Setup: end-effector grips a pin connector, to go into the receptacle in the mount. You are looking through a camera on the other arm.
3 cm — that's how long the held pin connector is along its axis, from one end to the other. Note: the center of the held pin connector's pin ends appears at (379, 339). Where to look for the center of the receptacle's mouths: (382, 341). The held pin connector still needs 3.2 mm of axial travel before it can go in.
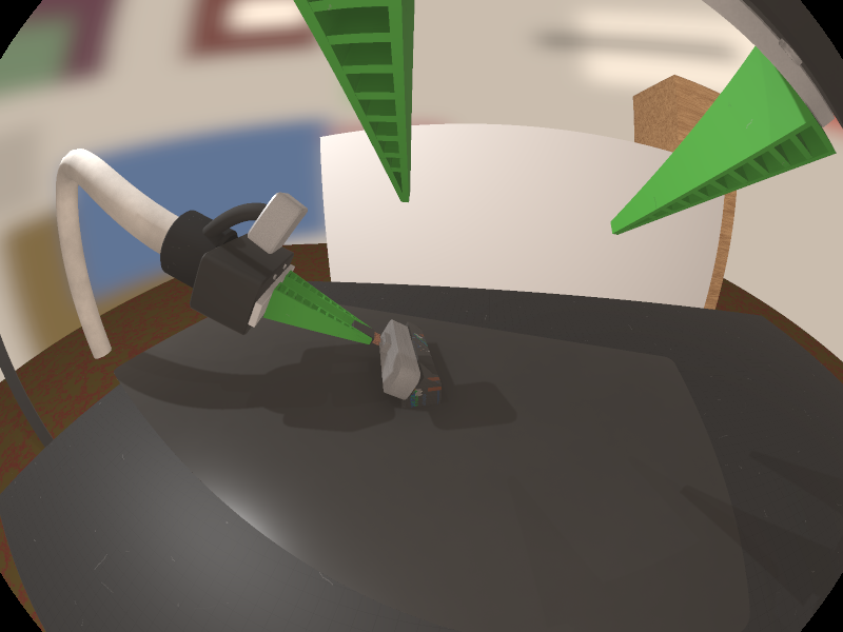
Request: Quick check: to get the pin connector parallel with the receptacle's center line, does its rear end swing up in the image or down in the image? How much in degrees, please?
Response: Up, 0.1°

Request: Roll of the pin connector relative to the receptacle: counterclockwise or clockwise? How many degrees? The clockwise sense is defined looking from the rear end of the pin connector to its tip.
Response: Can't tell exactly from this view: somewhere between 12.0° clockwise and 20.0° counterclockwise. A closer look or another angle would help.

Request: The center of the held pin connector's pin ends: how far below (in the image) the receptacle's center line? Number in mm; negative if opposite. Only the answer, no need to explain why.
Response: 0.0

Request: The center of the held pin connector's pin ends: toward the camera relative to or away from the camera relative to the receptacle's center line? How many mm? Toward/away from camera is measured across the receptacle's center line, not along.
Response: Hard to tell from this view: probably between 2.0 mm toward and 14.0 mm away. I'd look again from closer, or from another side.
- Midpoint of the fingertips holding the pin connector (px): (370, 336)
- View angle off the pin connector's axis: 75.4°
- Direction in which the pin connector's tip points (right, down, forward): [0.84, 0.42, 0.34]
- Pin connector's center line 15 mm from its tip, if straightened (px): (365, 333)
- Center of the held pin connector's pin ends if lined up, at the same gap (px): (379, 339)
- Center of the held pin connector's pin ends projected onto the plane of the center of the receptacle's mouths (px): (382, 341)
